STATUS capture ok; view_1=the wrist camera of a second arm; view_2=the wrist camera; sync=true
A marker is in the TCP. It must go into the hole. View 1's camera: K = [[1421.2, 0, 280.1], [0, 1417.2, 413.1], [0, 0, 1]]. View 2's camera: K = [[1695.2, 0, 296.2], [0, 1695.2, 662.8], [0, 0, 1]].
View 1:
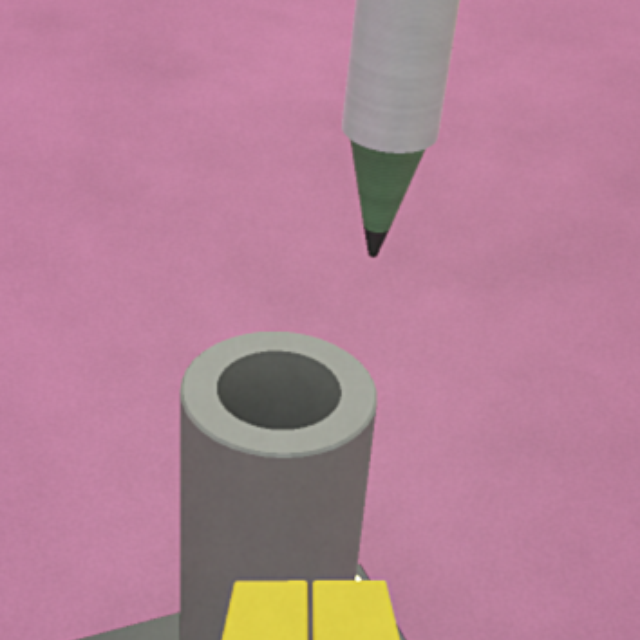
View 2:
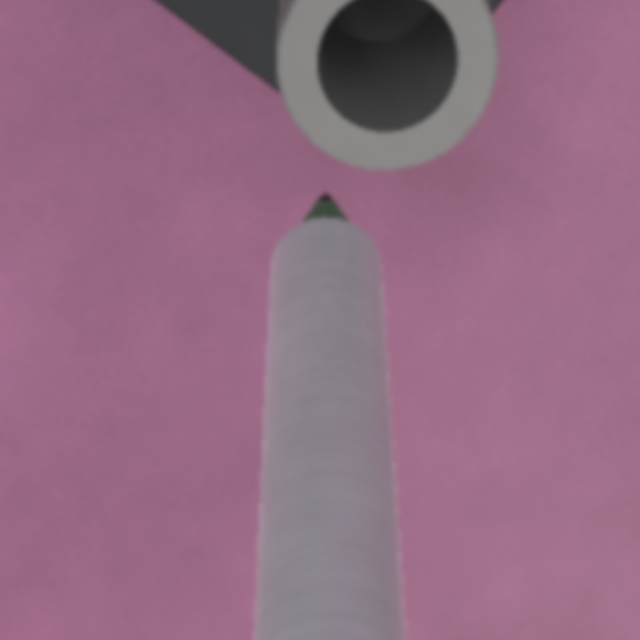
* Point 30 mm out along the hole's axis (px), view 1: (291, 189)
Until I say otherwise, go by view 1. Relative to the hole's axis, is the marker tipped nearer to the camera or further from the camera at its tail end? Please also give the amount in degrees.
3 degrees further
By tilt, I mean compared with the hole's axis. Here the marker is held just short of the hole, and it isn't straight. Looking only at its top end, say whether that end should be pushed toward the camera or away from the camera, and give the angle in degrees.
Toward the camera, 3°
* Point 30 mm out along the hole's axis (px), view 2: (397, 154)
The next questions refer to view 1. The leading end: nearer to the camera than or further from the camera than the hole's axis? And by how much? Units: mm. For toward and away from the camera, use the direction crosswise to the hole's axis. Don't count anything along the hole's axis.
4.7 mm further
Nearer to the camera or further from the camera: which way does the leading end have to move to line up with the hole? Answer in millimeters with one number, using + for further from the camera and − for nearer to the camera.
-4.7
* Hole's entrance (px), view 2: (387, 62)
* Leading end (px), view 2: (325, 198)
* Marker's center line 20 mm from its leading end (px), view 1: (393, 105)
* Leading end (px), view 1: (372, 255)
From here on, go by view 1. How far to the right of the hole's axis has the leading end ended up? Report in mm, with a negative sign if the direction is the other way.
10.3
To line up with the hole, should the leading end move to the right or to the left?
Left
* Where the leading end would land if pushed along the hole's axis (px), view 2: (324, 138)
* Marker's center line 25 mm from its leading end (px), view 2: (326, 307)
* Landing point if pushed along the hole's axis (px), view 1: (360, 373)
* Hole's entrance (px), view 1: (279, 389)
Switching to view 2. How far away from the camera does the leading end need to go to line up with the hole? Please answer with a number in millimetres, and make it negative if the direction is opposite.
-8.3
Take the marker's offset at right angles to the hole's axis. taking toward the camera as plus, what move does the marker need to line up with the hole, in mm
+8.3 mm
